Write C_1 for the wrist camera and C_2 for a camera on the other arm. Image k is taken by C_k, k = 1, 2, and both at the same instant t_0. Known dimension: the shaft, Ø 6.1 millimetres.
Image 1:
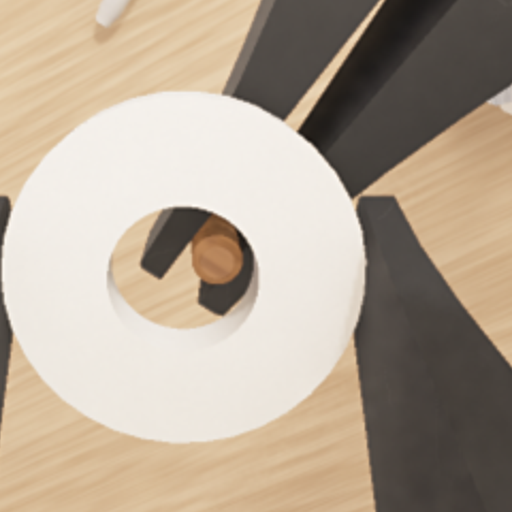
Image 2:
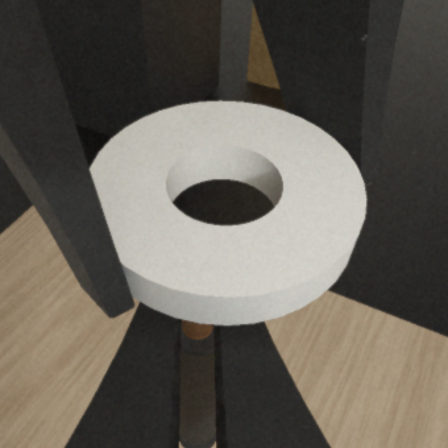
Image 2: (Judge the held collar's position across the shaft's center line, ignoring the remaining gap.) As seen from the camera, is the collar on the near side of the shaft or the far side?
far

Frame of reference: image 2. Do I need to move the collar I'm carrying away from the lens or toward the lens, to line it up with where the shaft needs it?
I need to move it toward the lens.
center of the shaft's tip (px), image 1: (217, 262)
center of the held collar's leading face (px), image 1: (182, 262)
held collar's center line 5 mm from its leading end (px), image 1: (183, 276)
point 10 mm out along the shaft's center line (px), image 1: (221, 289)
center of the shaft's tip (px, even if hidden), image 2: (197, 234)
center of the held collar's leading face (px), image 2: (222, 215)
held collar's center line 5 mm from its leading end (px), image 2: (224, 191)
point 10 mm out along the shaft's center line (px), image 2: (197, 185)
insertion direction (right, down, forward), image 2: [0.00, 0.58, 0.81]
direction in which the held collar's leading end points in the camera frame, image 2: [0.00, 0.58, 0.81]
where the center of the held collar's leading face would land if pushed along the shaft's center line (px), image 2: (222, 226)
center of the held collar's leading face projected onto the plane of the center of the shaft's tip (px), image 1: (182, 257)
